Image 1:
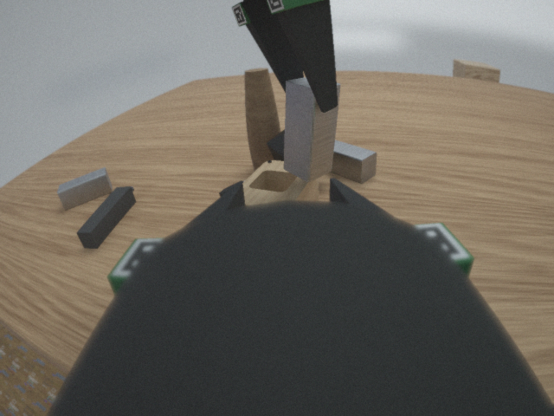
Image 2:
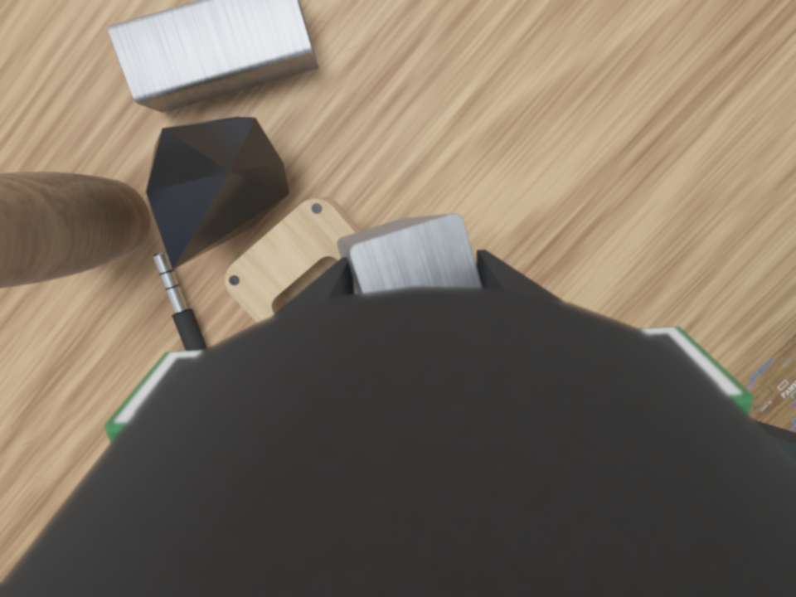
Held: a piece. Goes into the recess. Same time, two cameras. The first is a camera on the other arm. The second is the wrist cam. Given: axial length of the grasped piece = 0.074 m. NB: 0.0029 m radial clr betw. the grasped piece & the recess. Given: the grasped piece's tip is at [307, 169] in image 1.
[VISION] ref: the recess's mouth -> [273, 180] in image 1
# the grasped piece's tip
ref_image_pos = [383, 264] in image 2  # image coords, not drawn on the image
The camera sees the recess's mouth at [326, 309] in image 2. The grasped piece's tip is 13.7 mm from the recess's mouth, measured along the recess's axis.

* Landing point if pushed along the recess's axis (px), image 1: [308, 184]
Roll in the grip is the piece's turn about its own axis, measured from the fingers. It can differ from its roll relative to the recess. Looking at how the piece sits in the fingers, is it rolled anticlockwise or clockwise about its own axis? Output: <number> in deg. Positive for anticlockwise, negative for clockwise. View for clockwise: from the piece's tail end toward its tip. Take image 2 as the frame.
+13.8
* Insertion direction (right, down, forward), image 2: [-0.06, -0.22, 0.97]
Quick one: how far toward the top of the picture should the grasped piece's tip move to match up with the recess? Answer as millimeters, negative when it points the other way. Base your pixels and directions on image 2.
-21
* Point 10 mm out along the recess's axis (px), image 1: [272, 170]
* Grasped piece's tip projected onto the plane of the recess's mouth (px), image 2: [382, 259]
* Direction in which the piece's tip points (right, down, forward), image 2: [-0.16, -0.14, 0.98]
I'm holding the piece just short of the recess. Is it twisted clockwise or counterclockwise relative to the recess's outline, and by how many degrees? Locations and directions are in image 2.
Clockwise, 23.3 degrees.
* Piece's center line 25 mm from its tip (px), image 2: [392, 269]
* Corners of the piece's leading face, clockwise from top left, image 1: [282, 168], [306, 158], [332, 170], [308, 183]
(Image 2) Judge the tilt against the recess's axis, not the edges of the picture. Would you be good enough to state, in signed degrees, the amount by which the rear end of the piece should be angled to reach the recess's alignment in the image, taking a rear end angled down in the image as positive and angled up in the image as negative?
+4.3°
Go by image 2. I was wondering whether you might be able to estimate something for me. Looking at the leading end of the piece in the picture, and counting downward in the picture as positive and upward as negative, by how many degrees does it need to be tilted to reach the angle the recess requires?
-4.3°
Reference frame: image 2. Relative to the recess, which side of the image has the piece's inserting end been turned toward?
Left
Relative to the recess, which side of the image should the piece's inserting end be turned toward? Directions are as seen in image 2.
Right
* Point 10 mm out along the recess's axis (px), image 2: [324, 315]
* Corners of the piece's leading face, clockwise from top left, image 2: [334, 239], [407, 216], [429, 288], [358, 311]
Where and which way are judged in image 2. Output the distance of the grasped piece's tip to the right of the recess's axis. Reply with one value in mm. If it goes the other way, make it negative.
+24
